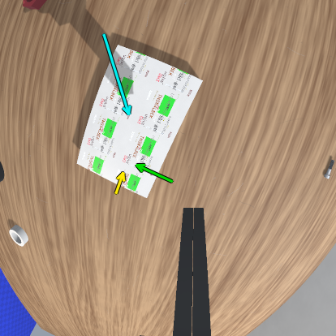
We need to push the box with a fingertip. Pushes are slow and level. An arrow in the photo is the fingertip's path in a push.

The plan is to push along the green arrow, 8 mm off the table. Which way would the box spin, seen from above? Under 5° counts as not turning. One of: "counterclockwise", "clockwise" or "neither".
clockwise

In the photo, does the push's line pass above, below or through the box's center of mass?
Below it

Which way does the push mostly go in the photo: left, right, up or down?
left

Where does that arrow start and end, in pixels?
From [171, 181] to [137, 165]
